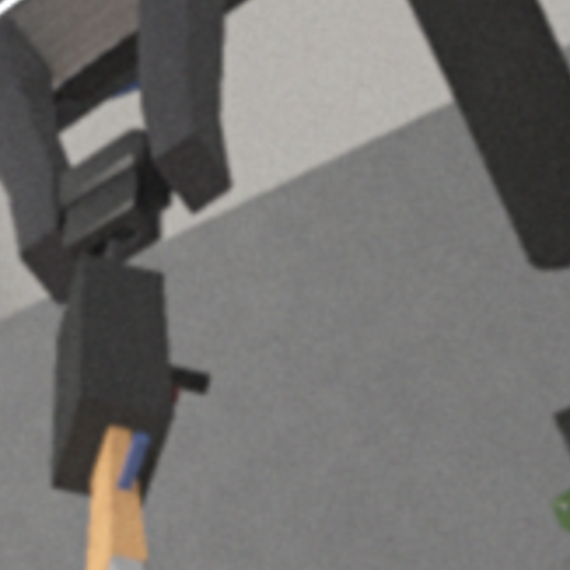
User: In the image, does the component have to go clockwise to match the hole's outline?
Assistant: Yes.

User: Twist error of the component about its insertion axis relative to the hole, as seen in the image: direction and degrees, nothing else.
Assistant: counterclockwise 38.8°

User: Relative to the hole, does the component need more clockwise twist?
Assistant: Yes.

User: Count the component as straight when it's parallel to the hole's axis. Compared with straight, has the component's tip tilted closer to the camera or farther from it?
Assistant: Closer to the camera.

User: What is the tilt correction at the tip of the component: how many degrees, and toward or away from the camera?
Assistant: 1.7° away from the camera

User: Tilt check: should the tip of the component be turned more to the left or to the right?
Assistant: right

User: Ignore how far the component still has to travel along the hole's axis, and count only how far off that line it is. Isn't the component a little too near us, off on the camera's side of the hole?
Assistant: Yes

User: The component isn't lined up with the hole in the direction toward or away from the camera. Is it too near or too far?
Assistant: Too near

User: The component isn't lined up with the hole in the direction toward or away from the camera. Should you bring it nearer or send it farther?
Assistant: Farther
